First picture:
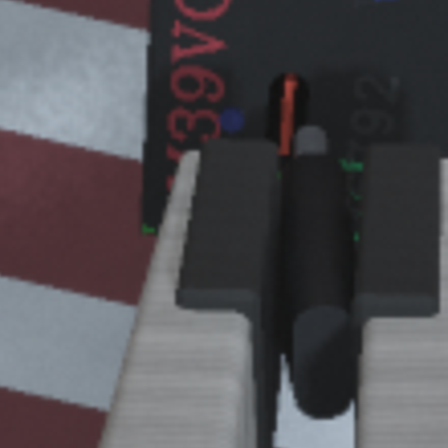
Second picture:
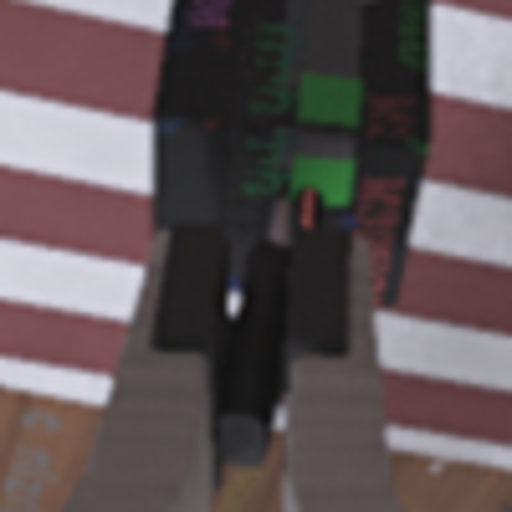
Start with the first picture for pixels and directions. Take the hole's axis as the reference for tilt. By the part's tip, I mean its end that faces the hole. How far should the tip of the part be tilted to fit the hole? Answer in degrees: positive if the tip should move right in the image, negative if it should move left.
+5°

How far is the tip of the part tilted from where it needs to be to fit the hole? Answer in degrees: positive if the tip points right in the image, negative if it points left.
-5°

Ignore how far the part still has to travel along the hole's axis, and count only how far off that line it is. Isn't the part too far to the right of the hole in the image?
Yes

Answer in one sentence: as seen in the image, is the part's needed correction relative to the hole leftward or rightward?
Its needed correction is leftward.

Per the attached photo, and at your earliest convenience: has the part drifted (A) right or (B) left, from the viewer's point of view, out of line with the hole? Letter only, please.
A

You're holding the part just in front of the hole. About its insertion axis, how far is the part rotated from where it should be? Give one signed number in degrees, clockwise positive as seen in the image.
-5°

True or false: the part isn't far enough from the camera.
False

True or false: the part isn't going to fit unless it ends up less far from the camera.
True

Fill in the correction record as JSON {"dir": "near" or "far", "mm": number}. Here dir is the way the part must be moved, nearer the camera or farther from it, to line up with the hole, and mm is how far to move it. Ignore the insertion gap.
{"dir": "near", "mm": 2.1}
